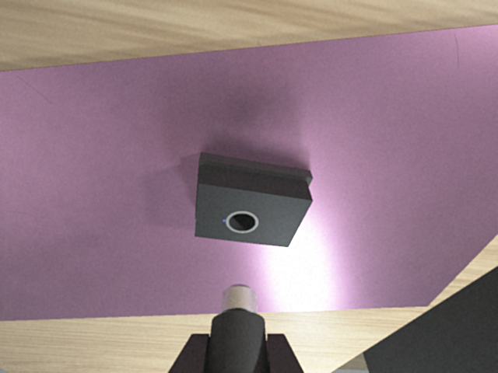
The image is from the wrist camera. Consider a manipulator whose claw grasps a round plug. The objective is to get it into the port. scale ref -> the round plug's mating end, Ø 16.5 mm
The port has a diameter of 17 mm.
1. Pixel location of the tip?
[239, 290]

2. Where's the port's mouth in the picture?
[242, 222]

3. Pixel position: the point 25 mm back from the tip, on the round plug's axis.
[237, 353]

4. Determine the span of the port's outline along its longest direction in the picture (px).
27 px

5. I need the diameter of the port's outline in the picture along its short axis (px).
18 px

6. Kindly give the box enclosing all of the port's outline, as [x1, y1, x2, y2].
[228, 213, 255, 231]

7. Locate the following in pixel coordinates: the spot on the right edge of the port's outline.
[255, 222]

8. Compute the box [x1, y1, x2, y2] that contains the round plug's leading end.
[227, 283, 251, 295]

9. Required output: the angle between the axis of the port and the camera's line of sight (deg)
49°

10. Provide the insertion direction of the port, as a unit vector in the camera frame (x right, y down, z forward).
[0.00, -0.64, 0.77]

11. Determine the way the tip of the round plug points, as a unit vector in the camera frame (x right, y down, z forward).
[-0.01, -0.63, 0.78]

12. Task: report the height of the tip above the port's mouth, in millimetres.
43.1 mm

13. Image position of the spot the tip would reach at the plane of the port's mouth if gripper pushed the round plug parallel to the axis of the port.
[241, 221]

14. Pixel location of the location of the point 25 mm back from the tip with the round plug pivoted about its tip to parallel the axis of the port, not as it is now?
[236, 353]

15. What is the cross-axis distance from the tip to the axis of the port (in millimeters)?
1.0 mm
